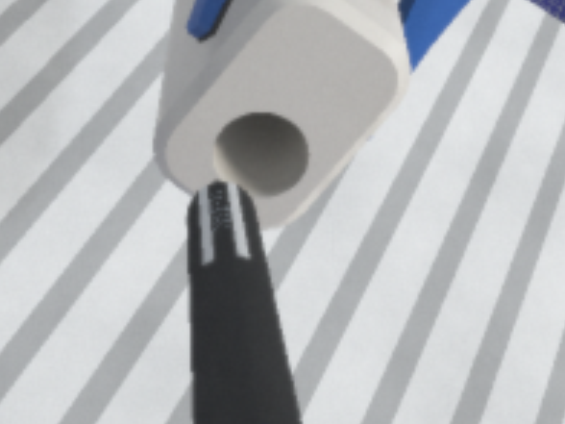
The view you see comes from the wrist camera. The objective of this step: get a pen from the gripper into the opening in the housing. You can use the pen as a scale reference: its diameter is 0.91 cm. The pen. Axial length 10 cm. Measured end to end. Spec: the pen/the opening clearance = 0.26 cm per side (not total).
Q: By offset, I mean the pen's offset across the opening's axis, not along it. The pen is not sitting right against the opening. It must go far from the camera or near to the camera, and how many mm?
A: Near to the camera, by 1.0 mm.
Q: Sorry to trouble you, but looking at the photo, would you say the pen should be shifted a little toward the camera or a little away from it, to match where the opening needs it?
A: toward
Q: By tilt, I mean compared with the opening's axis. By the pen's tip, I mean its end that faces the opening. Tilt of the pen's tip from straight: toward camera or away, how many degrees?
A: Away, 18°
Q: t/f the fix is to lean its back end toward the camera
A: false
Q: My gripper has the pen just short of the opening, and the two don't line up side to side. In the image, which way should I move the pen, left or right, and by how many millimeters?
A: Right, 6.2 mm
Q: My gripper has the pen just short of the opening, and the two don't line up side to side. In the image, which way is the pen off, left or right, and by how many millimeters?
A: Left, 6.2 mm
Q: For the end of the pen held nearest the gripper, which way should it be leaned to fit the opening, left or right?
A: left
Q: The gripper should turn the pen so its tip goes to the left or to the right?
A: So the tip goes to the right.
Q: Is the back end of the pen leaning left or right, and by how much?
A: Right, 3°
